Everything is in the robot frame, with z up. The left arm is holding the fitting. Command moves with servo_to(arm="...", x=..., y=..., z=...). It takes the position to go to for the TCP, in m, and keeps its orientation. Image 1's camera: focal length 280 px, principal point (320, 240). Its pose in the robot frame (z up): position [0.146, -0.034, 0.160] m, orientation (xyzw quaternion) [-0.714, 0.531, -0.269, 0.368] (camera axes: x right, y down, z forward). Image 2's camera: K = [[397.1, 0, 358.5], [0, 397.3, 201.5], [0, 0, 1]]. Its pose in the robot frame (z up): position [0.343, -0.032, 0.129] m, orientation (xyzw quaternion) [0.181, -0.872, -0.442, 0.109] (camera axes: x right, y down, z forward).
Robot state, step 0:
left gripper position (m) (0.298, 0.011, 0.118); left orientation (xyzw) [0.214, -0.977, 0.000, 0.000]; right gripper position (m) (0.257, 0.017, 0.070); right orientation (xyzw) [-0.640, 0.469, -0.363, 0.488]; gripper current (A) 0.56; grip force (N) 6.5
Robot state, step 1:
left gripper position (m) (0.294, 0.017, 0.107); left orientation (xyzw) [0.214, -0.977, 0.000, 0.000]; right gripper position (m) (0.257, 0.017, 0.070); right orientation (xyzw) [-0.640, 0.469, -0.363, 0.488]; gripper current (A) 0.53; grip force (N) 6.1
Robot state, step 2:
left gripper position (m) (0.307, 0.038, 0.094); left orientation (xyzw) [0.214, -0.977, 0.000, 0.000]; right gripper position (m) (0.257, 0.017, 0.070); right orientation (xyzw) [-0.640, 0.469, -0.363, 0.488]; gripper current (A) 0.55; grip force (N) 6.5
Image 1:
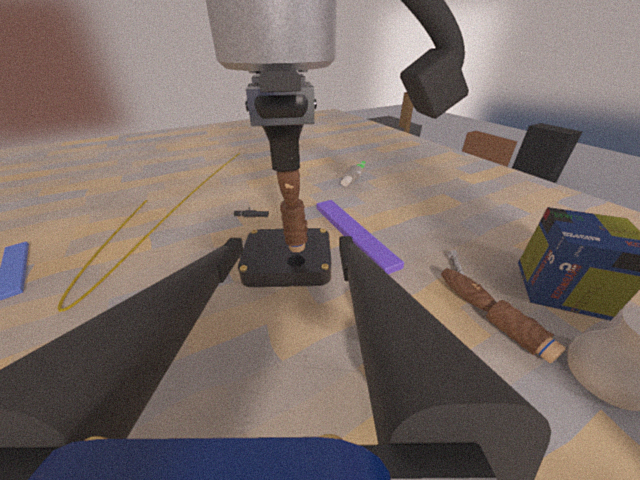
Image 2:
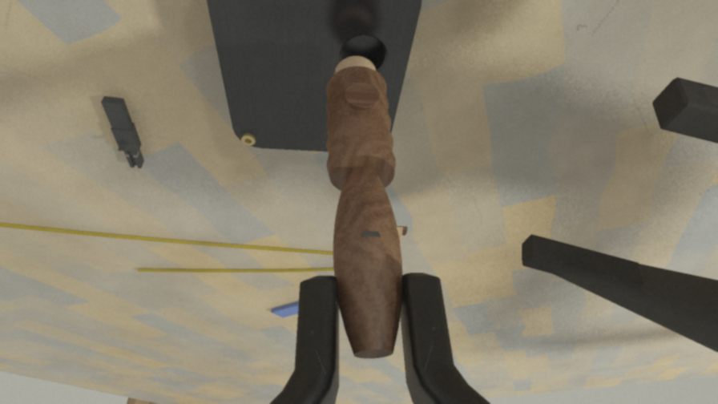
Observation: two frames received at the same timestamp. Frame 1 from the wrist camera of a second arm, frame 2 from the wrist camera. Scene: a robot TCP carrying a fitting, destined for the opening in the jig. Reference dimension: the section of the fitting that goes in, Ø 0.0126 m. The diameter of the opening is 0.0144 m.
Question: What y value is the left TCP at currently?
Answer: 0.038
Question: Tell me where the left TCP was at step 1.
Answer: (0.294, 0.017, 0.107)
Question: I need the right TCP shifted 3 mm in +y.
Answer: servo_to(arm="right", x=0.257, y=0.020, z=0.070)
